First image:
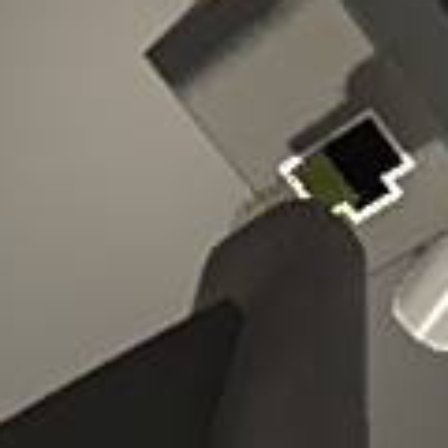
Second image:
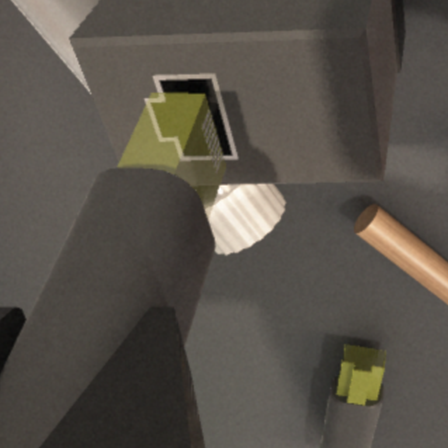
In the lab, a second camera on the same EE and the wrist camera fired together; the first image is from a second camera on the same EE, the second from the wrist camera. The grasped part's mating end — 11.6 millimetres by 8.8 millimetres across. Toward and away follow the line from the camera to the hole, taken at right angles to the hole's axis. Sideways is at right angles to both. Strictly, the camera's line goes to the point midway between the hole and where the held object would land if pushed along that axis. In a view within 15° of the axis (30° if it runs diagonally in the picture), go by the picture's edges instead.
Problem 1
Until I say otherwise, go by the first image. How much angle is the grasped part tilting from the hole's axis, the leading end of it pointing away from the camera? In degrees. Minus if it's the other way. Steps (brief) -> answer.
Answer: Leading end at (295, 200)
30 mm back along its center line: (272, 355)
If it were straight, that would be at (229, 369)
The difference has a component of 25.5 px nearer to the camera
At about 9.34 px/mm, that's 25.5 / 9.34 = 2.7 mm
Its tail end leans asin(2.7 / 30) = 5° that way, so its leading end points further from the camera
So: +5
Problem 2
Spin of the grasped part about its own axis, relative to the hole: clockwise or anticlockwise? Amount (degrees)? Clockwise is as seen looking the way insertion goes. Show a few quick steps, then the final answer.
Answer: Across its leading end, its midline runs from (254, 228) to (339, 172)
Matched to the hole, that would run from (255, 230) to (337, 170)
So it's rolled about 3° clockwise
So: 3° clockwise
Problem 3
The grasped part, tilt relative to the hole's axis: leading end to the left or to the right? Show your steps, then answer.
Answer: Leading end at (295, 200)
30 mm back along its center line: (272, 355)
If it were straight, that would be at (229, 369)
The difference has a component of 36.2 px to the right
At about 11.84 px/mm, that's 36.2 / 11.84 = 3.1 mm
Its tail end leans asin(3.1 / 30) = 6° that way, so its leading end points to the left
So: left
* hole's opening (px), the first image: (345, 166)
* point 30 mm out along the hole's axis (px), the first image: (295, 312)
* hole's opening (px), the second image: (197, 118)
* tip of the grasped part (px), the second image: (191, 129)
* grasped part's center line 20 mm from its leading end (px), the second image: (145, 247)
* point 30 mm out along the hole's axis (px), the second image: (129, 263)
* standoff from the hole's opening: 8.5 mm
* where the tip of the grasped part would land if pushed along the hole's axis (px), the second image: (207, 95)
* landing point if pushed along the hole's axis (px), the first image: (310, 166)
